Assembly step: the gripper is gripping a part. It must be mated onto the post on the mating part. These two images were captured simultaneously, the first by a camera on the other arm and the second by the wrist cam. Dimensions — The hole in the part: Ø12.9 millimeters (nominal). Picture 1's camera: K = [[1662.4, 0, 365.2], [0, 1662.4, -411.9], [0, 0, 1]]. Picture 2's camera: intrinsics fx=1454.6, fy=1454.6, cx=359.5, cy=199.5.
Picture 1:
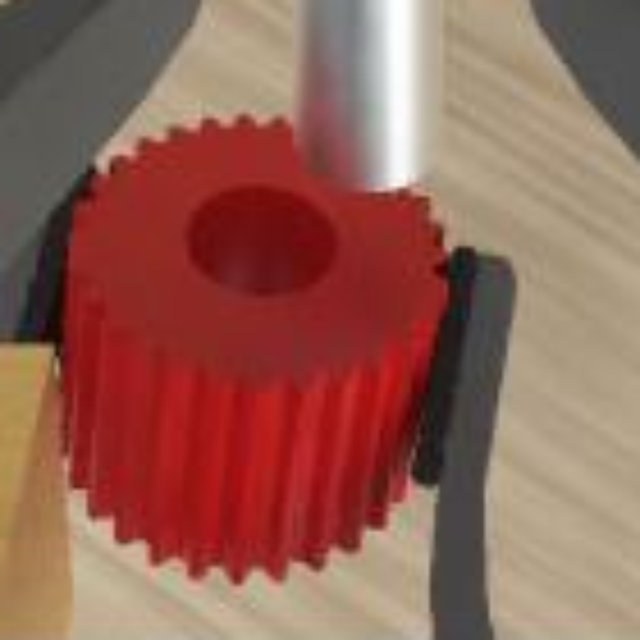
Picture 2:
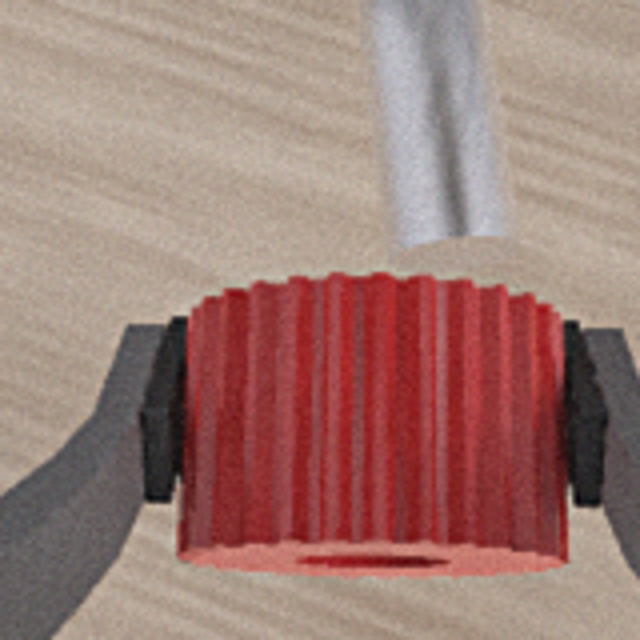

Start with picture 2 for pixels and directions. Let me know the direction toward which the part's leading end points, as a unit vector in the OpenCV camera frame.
[0.01, -0.95, 0.33]
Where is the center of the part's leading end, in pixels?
(374, 323)
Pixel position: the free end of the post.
(454, 255)
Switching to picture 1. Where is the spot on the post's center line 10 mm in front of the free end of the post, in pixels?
(369, 234)
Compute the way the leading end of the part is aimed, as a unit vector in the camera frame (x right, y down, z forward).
[0.12, -0.93, -0.35]
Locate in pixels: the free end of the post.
(368, 141)
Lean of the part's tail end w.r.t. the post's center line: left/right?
left
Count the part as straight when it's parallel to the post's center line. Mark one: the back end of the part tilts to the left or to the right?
left
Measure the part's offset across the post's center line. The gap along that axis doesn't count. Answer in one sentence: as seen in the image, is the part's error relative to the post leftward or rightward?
Its error is leftward.
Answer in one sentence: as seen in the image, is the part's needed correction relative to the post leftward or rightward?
Its needed correction is rightward.
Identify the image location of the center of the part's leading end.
(262, 238)
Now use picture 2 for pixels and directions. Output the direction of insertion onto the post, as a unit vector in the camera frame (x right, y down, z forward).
[-0.11, -0.95, 0.29]
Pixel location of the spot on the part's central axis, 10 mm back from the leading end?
(373, 439)
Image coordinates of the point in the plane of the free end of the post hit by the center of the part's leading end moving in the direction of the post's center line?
(366, 249)
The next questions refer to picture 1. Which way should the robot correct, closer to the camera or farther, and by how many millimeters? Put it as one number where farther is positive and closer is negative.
+4 mm
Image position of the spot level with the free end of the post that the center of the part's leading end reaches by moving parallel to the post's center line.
(259, 175)
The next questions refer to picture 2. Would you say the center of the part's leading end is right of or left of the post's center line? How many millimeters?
8 mm left
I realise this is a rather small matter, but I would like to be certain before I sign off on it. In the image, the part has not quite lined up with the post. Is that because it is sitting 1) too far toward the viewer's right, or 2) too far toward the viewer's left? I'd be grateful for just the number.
2
